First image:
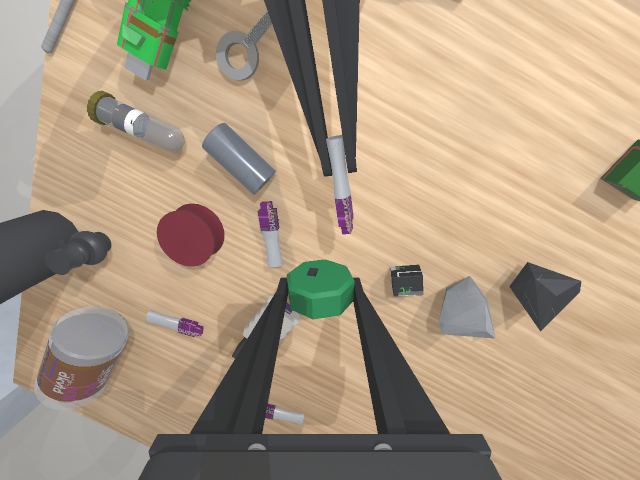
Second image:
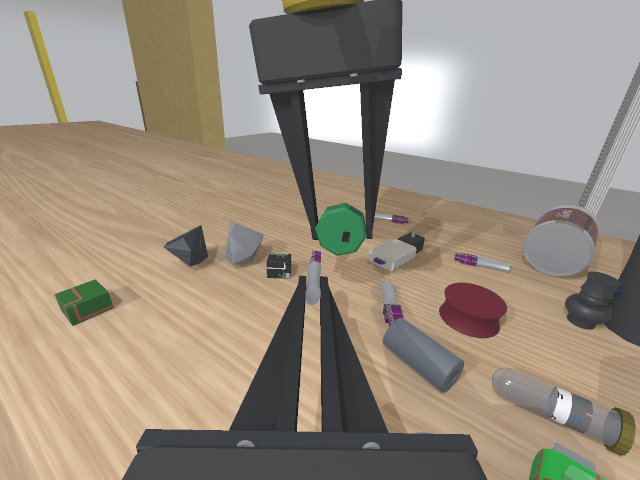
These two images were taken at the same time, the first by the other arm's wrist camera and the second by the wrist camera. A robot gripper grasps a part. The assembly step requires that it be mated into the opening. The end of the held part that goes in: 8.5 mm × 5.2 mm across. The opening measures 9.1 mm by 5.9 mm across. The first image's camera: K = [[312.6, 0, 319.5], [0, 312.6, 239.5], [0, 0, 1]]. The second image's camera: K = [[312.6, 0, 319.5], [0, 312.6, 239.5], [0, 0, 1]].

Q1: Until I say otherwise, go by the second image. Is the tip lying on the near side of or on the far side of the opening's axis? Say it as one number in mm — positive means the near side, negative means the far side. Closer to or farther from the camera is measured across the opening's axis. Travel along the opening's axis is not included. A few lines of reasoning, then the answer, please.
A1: The second image: tip at [315, 256], opening at [346, 237]
The first image: tip at [347, 231], opening at [312, 271]
Let g be the gap along the axis, d the offset away from the second image's camera, and s the offset to the right in the second image
s ≈ -18.7 mm
In the second image it looks 18.5 mm out along the axis: 0.35 g + 0.93 d + 0.1 s = 18.5
In the first image it looks 23.0 mm out along the axis: 0.84 g + 0.5 d + 0.2 s = 23.0
Solving: g = 24.2 mm, d = 12.8 mm
Answer: -12.8
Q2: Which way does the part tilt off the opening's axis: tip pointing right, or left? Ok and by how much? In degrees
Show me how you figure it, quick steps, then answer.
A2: Tip at [315, 256]
50 mm back along its center line: [313, 291]
If it were straight, that would be at [301, 289]
The difference has a component of 11.3 px right
At about 1.66 px/mm, that's 11.3 / 1.66 = 6.8 mm
Its rear end leans asin(6.8 / 50) = 8° that way, so its tip points left
Answer: 8 deg left
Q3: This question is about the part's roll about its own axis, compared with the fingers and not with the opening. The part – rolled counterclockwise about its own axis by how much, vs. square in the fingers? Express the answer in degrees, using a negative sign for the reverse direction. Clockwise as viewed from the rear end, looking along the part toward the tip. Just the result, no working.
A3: -9
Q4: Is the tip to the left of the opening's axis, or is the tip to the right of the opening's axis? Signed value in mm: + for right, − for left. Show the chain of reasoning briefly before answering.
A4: Tip at [315, 256], opening at [346, 237]
Gap along the axis ≈ 24.5 mm
Pushed straight in, it lands at [320, 244]
Its miss has a component of 22.9 px left
Scale that way ≈ 1.23 px/mm
Offset = 22.9 / 1.23 = 18.6 mm
Answer: -18.6
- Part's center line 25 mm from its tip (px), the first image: [342, 191]
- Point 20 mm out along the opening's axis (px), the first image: [311, 243]
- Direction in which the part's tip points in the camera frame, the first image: [0.16, 0.89, 0.42]
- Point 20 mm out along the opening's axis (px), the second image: [344, 246]
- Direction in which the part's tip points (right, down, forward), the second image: [0.01, -0.38, 0.93]
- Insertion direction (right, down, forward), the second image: [0.15, -0.36, 0.92]
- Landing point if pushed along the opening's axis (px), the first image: [347, 266]
